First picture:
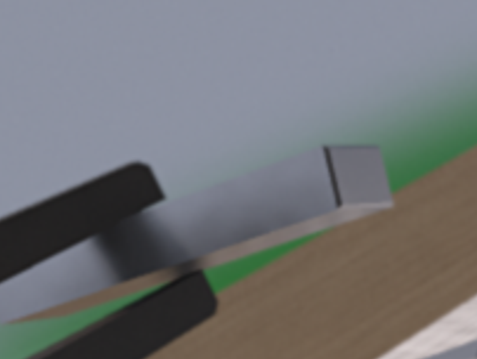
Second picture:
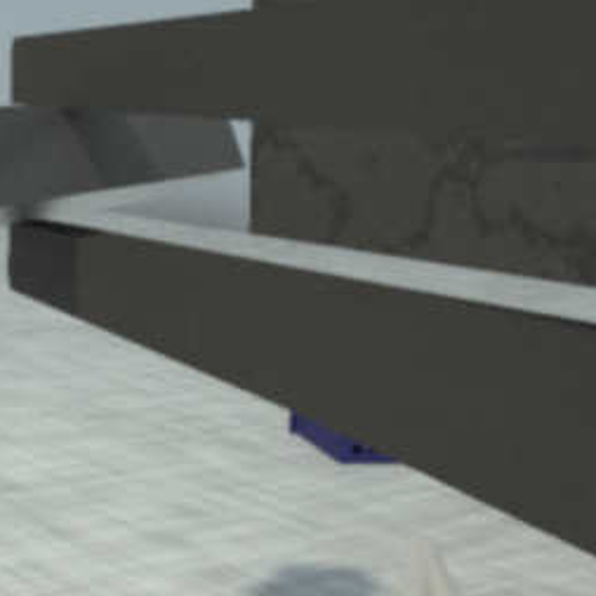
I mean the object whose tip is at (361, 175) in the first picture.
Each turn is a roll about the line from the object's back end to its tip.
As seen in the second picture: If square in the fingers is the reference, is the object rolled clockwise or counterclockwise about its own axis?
counterclockwise
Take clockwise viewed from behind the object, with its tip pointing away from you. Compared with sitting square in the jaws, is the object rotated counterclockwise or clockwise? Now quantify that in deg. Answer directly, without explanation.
21° counterclockwise
